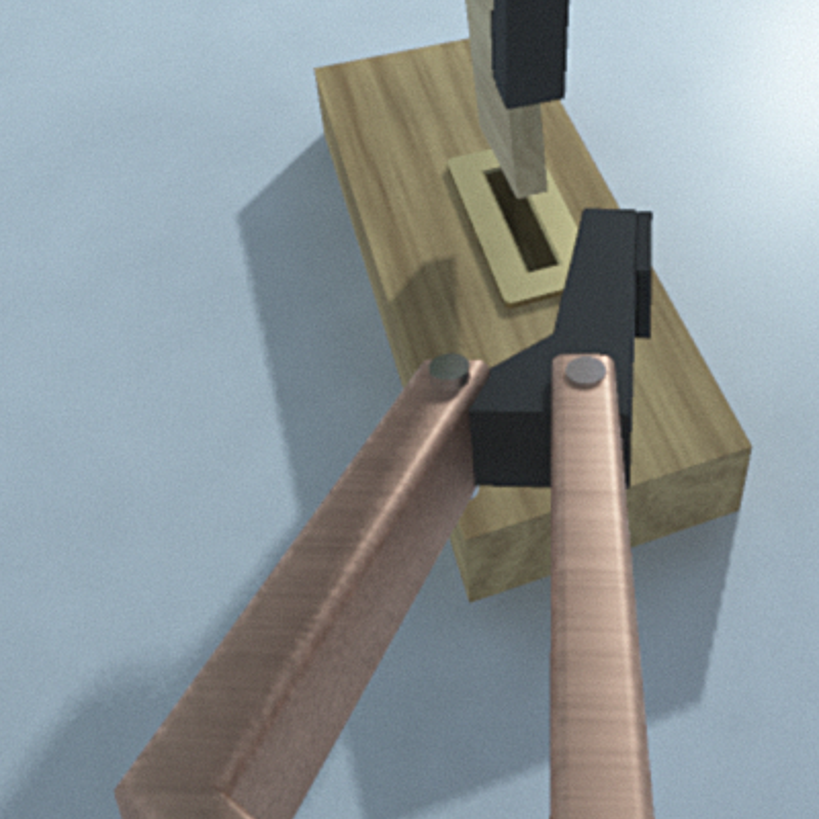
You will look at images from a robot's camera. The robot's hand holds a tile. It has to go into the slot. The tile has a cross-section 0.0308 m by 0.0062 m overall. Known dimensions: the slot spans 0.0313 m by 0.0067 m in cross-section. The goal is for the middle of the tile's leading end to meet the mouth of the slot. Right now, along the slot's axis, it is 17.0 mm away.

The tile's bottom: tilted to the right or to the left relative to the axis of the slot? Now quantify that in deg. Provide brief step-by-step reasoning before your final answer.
Bottom at [512, 158]
10 mm back along its center line: [507, 115]
If it were straight, that would be at [511, 120]
The difference has a component of 3.5 px to the left
At about 5.0 px/mm, that's 3.5 / 5.0 = 0.7 mm
Its back end leans asin(0.7 / 10) = 4° that way, so its bottom points to the right
Answer: 4° right
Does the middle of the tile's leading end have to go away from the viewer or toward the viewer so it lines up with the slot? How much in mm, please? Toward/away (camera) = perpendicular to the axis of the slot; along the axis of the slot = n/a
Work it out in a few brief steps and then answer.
Bottom at [512, 158], slot at [520, 215]
Gap along the axis ≈ 17.0 mm
Pushed straight in, it lands at [513, 216]
Its miss has a component of 0.8 px toward the viewer
Scale that way ≈ 3.31 px/mm
Offset = 0.8 / 3.31 = 0.2 mm
Answer: 0.2 mm away
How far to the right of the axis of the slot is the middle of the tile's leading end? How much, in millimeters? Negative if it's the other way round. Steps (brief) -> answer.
Bottom at [512, 158], slot at [520, 215]
Gap along the axis ≈ 17.0 mm
Pushed straight in, it lands at [513, 216]
Its miss has a component of 6.9 px to the left
Scale that way ≈ 4.67 px/mm
Offset = 6.9 / 4.67 = 1.5 mm
Answer: -1.5
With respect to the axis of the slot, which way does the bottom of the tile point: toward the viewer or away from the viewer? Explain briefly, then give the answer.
If it were straight, the tile would be seen about 48° from end-on
It's seen about 59° from end-on
Its back end leans 59 - 48 = 11° away from the viewer, so its bottom points toward the viewer
Answer: toward
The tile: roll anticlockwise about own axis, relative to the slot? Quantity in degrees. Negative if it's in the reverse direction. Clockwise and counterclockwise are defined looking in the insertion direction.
-2
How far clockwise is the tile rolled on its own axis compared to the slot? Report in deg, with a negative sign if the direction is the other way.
2
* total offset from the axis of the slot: 1.5 mm
